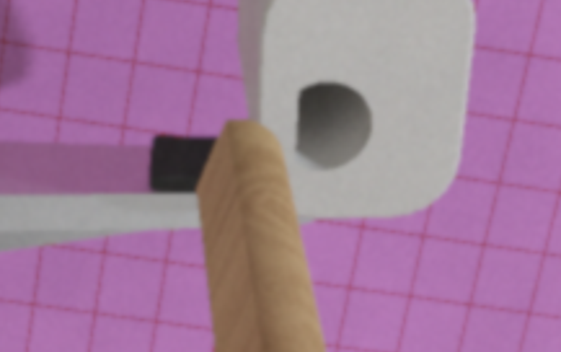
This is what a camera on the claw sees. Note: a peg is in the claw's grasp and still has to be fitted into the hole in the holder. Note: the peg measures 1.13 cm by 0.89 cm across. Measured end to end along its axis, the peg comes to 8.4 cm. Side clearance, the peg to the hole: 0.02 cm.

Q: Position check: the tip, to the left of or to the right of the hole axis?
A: Left
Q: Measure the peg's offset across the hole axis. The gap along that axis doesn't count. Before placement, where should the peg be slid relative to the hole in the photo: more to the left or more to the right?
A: It should be slid more to the right.
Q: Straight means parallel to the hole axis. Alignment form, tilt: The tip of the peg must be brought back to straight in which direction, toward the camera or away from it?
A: The tip must be brought back 2° toward the camera.
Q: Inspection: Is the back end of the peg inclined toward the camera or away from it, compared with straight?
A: The back end is inclined 2° toward the camera.
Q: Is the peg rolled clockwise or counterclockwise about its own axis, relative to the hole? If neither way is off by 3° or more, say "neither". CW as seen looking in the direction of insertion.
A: Clockwise
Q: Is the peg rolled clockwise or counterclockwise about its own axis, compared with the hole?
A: Clockwise
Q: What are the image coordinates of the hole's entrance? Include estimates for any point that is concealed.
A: (324, 126)
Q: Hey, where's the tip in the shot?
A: (236, 164)
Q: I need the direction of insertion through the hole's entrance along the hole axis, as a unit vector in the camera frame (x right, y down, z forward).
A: [-0.01, -0.61, 0.79]
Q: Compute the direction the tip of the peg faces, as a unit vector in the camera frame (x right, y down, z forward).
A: [-0.01, -0.58, 0.81]
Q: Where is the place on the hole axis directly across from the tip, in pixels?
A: (332, 162)
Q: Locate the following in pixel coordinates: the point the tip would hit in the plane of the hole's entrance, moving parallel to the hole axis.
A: (231, 128)
